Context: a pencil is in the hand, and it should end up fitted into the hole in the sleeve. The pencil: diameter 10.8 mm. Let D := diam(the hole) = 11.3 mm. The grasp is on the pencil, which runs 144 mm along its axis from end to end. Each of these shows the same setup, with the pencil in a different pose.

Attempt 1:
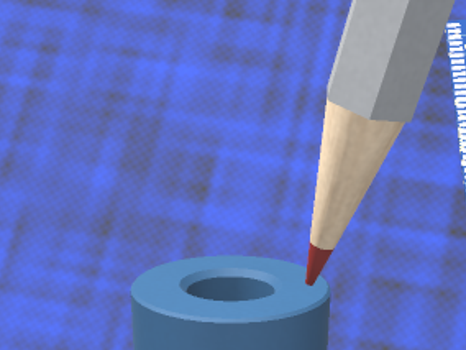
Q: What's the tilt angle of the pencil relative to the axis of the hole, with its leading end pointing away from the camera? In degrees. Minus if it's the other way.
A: 11
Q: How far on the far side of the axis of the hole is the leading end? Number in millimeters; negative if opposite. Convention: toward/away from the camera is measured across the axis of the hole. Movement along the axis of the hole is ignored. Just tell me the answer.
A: -0.2
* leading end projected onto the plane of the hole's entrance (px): x=309, y=285
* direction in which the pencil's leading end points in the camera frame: [-0.22, 0.77, 0.60]

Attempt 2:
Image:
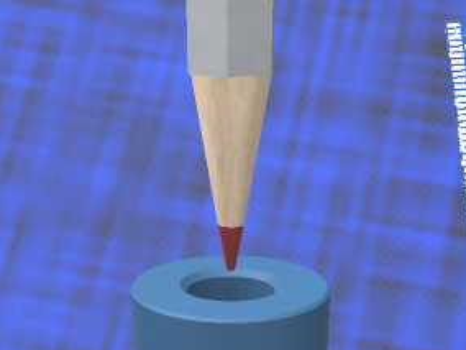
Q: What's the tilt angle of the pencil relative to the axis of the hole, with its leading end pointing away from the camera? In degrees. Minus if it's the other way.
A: 0
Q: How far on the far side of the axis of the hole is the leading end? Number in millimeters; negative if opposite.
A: 0.0
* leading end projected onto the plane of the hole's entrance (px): x=230, y=283
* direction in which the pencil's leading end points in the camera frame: [0.00, 0.90, 0.44]

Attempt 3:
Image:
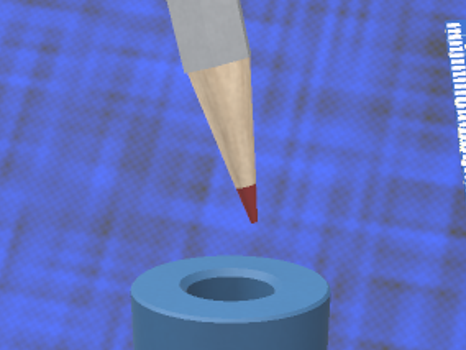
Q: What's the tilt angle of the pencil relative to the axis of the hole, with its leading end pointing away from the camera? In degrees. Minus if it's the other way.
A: -1
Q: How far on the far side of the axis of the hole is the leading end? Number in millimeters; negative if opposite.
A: 25.5
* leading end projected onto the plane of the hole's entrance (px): x=254, y=230
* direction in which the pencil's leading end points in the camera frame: [0.23, 0.89, 0.40]

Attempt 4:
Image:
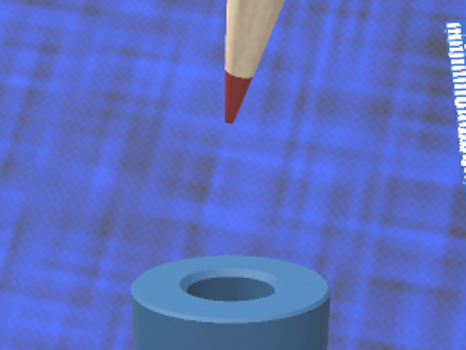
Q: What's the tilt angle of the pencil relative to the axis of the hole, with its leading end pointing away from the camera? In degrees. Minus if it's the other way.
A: 16
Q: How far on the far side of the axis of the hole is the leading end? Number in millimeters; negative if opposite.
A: -2.2
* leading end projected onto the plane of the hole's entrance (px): x=228, y=289
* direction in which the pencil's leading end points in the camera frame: [-0.20, 0.72, 0.66]

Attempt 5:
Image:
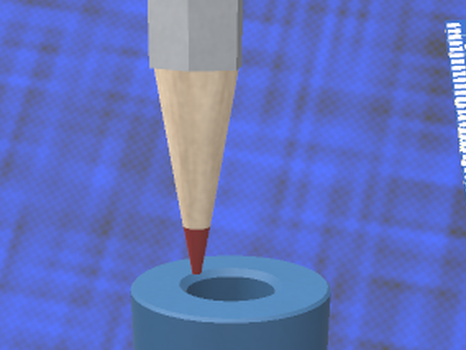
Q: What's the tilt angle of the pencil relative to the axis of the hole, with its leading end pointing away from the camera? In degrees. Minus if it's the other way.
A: 0
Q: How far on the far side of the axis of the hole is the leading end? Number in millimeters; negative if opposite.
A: -4.5
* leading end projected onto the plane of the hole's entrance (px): x=197, y=295
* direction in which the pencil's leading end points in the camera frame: [-0.02, 0.90, 0.44]

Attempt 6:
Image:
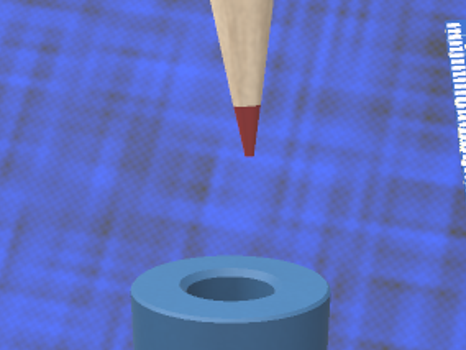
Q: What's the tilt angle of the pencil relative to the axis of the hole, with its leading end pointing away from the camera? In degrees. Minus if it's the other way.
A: -2
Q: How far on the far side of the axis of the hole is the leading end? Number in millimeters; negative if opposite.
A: 0.5
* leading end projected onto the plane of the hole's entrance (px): x=247, y=282
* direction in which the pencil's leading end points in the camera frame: [0.06, 0.91, 0.41]

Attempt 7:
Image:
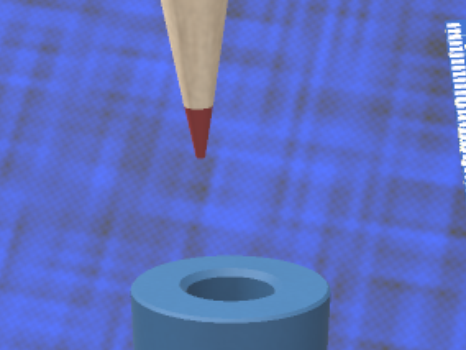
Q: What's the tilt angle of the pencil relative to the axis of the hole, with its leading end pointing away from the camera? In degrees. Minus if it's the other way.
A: 9
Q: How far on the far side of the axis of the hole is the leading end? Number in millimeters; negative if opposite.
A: -4.5
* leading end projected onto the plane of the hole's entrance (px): x=202, y=295
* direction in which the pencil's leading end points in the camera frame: [0.01, 0.82, 0.58]

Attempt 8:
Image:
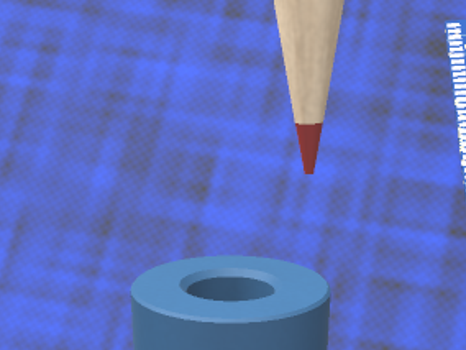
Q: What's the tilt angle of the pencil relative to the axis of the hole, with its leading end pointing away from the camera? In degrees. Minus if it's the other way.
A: 0
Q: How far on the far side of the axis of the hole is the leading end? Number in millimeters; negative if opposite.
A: -2.0
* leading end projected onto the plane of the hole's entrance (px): x=304, y=290
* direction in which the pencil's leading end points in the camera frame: [0.04, 0.90, 0.44]
